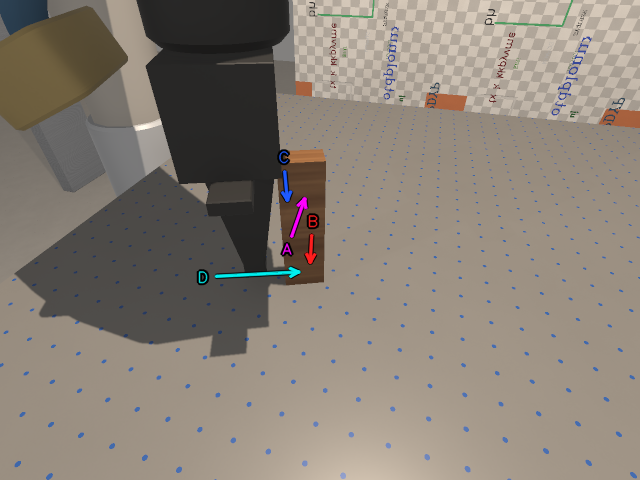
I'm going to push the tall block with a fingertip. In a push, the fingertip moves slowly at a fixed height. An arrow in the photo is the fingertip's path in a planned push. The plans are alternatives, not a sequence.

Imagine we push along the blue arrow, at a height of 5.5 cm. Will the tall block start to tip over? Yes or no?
Yes

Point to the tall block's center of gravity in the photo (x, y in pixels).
(302, 224)

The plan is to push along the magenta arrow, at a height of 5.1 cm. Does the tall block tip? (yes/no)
yes
